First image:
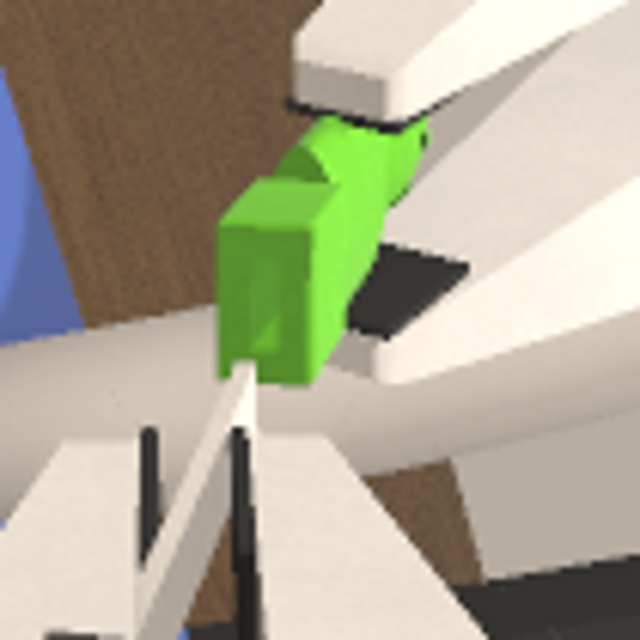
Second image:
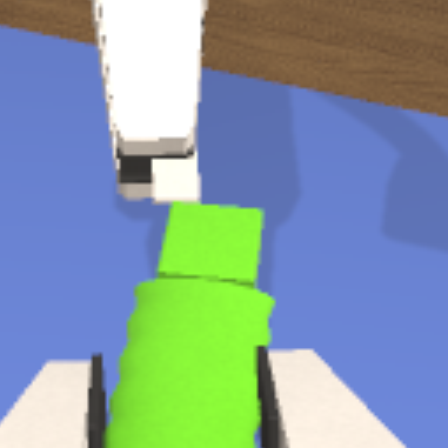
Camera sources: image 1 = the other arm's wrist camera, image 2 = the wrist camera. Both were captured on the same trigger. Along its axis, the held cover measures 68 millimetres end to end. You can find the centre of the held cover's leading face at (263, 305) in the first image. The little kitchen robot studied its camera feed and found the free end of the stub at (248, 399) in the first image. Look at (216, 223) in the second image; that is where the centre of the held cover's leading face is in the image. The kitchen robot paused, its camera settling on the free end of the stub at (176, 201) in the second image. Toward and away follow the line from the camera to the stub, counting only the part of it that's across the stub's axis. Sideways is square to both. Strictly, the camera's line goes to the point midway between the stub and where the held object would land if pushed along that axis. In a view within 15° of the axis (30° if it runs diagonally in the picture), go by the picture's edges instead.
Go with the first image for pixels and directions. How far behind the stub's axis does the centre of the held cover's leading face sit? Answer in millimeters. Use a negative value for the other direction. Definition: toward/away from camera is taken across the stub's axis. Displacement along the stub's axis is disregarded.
-4

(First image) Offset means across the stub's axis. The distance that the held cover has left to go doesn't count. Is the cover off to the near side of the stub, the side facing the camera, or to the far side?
near

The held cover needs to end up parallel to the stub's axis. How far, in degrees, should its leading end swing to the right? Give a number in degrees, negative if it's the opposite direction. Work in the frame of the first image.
4.3

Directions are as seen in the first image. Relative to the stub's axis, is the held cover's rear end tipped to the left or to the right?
right

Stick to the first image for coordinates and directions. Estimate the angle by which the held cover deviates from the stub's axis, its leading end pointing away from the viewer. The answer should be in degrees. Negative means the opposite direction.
-8.9

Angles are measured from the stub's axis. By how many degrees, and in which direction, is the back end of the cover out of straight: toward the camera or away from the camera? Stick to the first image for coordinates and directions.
8.9°, away from the camera

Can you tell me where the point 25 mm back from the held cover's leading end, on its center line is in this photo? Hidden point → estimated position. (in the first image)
(332, 213)

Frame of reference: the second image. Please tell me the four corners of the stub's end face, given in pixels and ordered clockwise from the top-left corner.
(153, 198), (200, 196), (199, 204), (153, 205)

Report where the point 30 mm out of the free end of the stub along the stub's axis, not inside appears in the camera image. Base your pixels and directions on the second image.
(187, 397)

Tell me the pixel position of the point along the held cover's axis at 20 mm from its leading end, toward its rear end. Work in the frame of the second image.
(195, 350)

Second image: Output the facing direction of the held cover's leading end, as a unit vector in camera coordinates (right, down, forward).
[0.12, -0.54, 0.83]

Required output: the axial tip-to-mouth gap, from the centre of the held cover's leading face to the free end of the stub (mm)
4

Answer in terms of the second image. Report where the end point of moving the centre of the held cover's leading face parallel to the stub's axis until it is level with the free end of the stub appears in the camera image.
(214, 198)

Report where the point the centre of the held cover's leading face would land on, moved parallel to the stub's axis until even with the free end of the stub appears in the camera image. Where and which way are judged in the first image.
(250, 335)
